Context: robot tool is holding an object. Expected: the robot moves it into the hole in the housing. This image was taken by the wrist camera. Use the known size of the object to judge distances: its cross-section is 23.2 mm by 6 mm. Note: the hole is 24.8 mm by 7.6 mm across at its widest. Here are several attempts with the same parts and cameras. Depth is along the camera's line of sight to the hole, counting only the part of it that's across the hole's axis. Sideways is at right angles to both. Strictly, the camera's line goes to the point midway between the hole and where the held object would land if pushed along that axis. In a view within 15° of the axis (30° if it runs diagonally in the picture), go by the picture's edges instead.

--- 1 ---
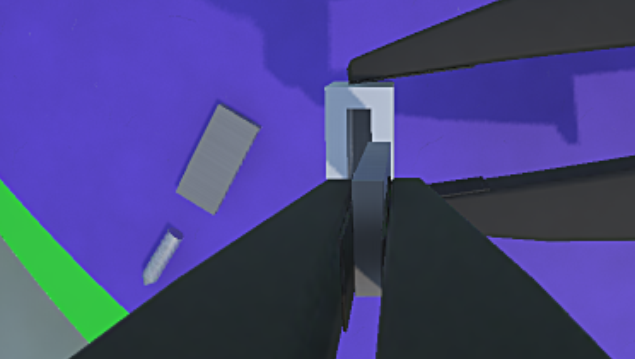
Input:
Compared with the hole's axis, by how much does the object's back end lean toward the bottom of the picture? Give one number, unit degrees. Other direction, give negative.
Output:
-2
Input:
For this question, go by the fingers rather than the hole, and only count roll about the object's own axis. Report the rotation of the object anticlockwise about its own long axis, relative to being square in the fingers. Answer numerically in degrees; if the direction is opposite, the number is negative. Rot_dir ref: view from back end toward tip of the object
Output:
0
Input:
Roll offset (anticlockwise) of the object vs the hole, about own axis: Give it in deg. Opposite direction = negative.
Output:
1
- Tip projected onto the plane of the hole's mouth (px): (382, 168)

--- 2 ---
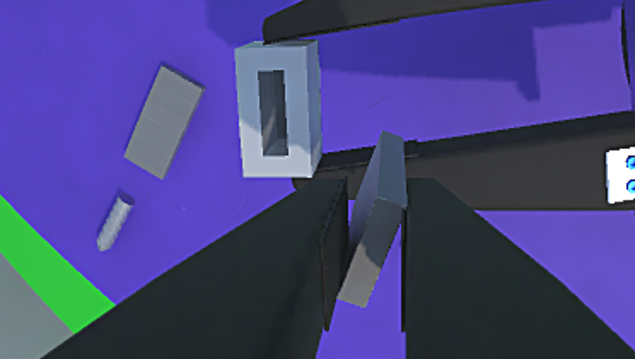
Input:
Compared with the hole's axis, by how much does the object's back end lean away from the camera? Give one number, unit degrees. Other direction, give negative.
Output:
-1
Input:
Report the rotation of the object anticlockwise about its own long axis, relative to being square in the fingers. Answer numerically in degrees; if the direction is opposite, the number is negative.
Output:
-21
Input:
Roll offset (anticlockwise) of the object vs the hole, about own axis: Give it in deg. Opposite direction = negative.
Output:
-21
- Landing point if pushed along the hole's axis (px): (378, 163)

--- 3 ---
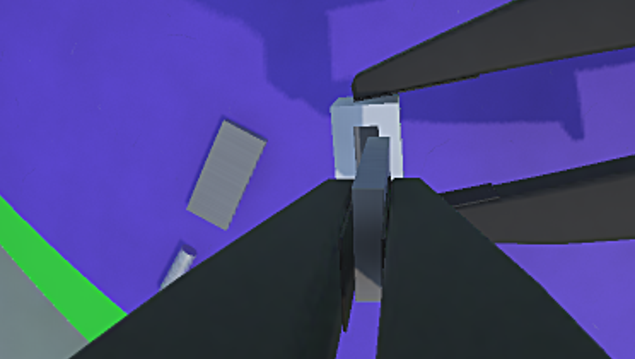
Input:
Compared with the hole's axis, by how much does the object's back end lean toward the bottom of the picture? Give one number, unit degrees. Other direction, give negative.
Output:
0
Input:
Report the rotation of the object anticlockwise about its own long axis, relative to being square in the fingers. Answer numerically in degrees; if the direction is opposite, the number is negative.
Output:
0
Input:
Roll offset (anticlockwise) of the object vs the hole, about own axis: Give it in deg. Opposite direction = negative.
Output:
-3
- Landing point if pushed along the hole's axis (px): (382, 162)

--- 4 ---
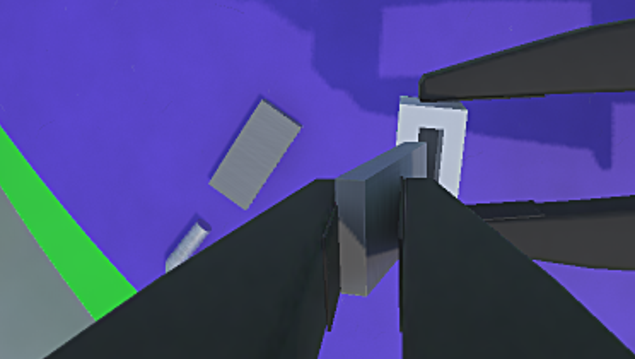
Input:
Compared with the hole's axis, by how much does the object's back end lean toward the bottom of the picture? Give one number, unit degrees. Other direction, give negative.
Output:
-3
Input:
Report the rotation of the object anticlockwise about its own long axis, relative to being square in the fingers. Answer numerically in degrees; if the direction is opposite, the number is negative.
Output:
0
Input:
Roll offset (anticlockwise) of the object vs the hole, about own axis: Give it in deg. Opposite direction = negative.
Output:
6
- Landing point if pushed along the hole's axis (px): (414, 166)

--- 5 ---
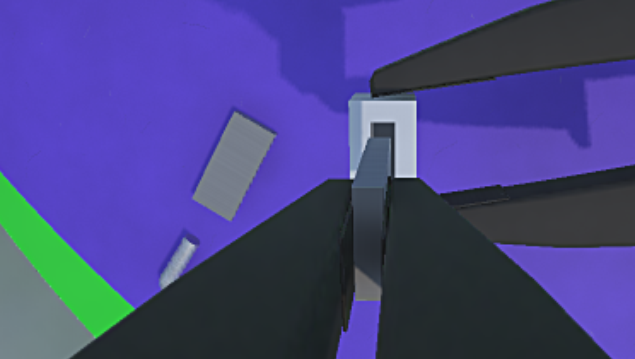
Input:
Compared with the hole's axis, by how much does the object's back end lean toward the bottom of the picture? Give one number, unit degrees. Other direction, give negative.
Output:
0
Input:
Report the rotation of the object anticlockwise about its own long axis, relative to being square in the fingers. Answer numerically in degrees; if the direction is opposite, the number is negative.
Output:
0
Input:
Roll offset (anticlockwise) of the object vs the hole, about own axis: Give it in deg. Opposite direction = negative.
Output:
0
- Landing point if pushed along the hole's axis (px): (382, 161)

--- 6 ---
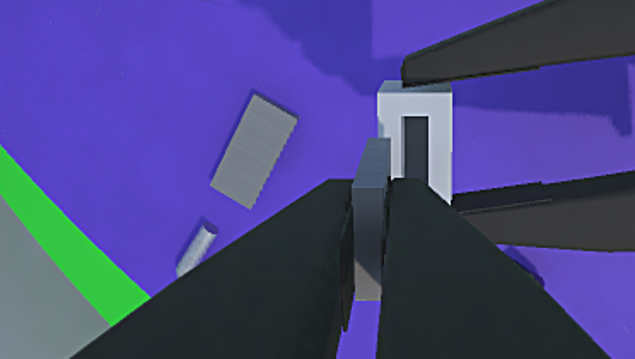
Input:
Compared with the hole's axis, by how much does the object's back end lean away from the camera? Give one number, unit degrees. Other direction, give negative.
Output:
-4
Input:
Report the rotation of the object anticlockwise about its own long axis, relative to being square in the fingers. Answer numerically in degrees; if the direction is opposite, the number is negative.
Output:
0
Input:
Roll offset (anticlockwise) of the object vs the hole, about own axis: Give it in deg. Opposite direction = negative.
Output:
0
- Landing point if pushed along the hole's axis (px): (381, 173)

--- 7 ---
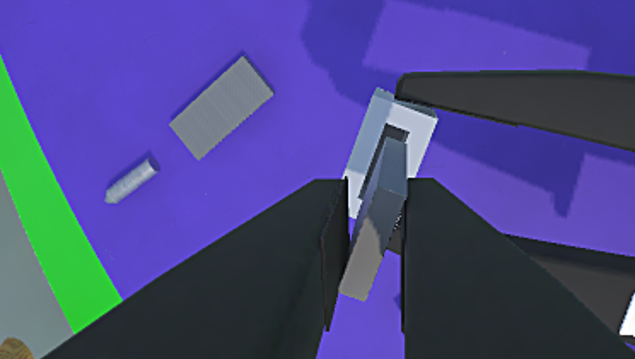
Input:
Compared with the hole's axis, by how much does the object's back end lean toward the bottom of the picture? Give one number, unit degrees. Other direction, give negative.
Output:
0
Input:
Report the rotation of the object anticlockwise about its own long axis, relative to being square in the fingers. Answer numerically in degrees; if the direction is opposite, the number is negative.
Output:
-21
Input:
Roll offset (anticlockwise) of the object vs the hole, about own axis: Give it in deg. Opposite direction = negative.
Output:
0
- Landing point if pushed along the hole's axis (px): (384, 165)

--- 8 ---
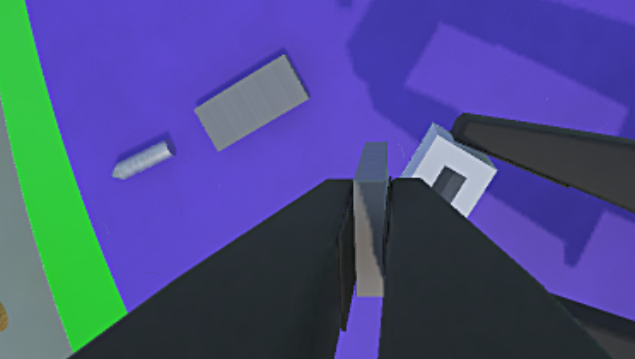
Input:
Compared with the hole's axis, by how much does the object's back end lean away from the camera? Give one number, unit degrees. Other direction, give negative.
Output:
-3
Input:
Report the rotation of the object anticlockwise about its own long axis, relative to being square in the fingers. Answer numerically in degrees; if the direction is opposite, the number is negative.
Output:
0
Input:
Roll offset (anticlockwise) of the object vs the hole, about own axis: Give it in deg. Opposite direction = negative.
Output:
31
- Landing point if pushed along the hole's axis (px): (378, 174)
